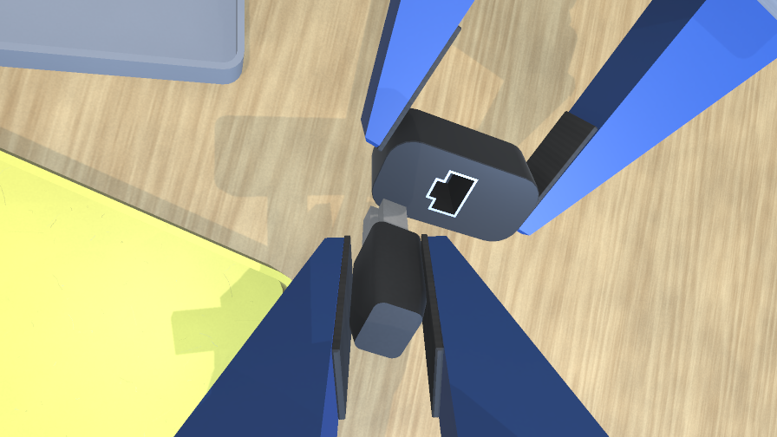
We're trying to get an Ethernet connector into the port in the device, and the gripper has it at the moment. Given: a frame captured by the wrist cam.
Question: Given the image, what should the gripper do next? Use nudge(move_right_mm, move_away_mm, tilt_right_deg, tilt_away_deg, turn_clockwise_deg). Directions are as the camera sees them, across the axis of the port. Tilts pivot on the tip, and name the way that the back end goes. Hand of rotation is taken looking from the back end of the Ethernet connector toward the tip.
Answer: nudge(18.3, -5.0, 0, 7, -2)

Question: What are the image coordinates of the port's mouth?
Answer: (452, 194)

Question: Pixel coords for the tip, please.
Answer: (385, 219)

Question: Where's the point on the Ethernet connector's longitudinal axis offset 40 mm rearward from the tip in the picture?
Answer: (387, 324)

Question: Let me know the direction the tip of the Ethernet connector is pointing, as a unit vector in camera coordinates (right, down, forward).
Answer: [-0.02, -0.52, 0.85]

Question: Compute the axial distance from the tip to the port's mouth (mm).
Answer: 1 mm

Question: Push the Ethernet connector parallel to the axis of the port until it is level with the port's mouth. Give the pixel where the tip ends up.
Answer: (385, 217)

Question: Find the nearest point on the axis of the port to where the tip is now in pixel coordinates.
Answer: (452, 196)
